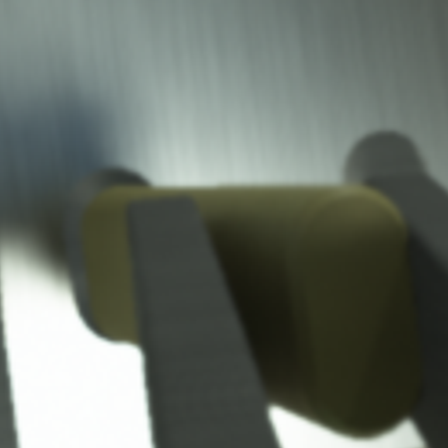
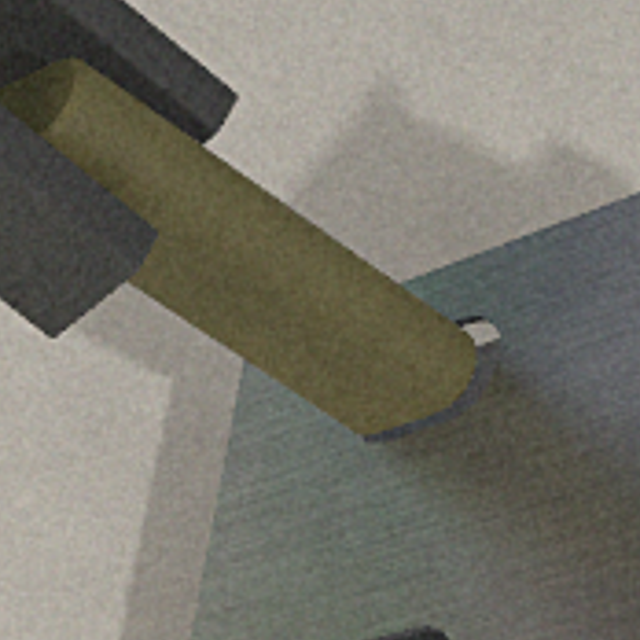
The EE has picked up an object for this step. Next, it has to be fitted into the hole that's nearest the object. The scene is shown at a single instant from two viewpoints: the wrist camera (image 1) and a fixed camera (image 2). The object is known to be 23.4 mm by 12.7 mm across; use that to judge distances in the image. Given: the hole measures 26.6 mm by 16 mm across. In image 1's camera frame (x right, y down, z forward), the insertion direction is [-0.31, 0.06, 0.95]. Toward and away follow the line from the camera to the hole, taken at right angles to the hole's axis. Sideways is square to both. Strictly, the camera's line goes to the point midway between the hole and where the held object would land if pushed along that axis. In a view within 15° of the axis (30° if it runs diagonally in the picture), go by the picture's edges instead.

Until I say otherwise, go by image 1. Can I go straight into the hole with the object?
Yes. It's lined up and straight, so guide it straight in.
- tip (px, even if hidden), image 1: (124, 264)
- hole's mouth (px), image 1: (119, 256)
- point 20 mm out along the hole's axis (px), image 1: (163, 264)
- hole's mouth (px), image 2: (424, 380)
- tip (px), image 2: (415, 386)
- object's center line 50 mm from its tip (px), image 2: (147, 203)
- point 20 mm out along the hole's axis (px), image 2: (321, 309)
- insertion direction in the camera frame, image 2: [0.68, 0.45, 0.57]
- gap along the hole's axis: 0.2 mm
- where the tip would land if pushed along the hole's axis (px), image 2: (416, 386)
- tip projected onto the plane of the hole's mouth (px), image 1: (124, 264)
